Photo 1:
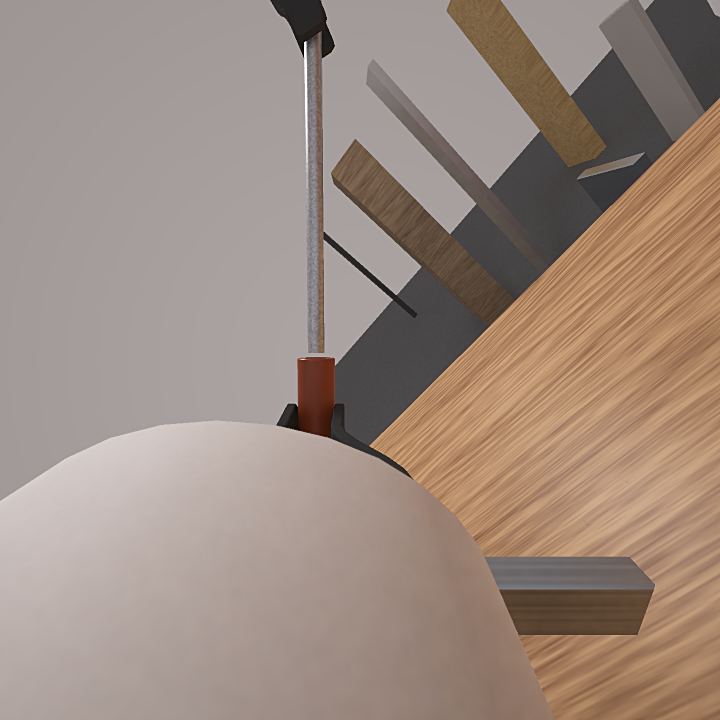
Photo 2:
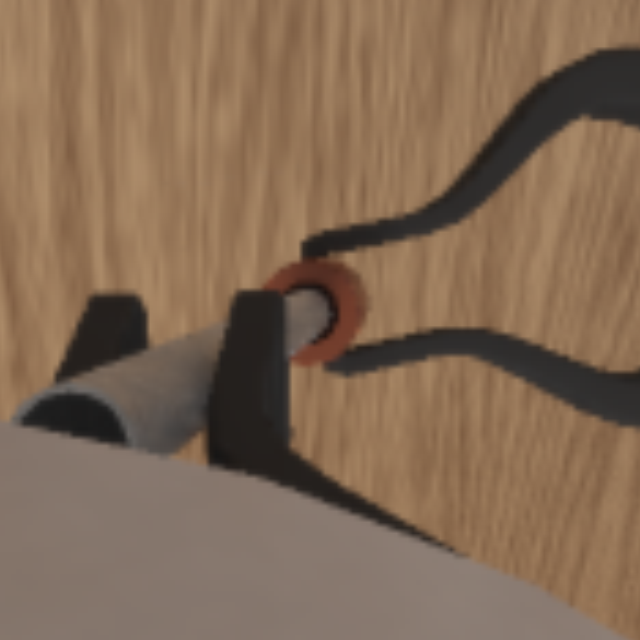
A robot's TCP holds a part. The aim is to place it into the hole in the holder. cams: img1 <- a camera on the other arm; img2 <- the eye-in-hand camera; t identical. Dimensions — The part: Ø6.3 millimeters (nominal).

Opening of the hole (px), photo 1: (316, 357)
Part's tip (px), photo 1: (316, 352)
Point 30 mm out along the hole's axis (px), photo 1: (315, 278)
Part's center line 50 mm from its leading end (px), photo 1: (314, 218)
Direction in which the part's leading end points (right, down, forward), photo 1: [0.00, 1.00, 0.07]
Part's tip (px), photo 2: (306, 313)
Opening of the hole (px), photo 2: (307, 312)
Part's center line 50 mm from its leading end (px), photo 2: (272, 333)
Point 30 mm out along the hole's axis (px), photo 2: (289, 323)
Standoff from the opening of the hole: 2.1 mm
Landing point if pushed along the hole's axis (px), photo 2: (307, 312)
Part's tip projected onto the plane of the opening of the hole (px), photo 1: (316, 357)
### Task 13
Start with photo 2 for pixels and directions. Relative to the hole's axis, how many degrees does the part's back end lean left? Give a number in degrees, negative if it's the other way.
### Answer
0
